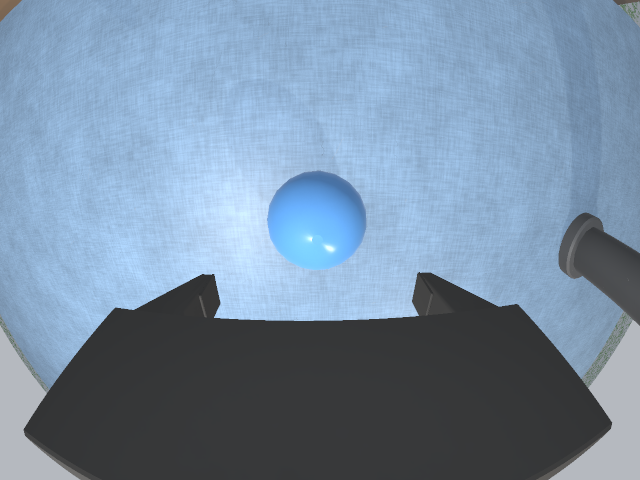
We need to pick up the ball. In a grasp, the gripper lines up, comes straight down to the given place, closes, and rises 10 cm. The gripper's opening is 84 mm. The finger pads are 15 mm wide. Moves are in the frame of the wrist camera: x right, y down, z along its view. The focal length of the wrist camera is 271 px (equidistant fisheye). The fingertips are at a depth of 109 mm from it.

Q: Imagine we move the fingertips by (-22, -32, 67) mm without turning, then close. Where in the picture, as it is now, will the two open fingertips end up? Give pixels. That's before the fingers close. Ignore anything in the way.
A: (223, 223) and (348, 222)

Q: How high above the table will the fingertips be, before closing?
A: 54 mm

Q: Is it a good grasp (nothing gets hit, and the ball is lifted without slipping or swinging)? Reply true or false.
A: false

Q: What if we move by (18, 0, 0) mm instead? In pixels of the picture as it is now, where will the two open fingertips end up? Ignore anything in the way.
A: (258, 290) and (451, 285)

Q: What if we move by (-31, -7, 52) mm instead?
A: (202, 261) and (335, 261)

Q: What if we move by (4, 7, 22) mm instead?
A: (242, 295) and (407, 293)

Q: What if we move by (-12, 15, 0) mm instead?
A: (196, 319) and (387, 321)
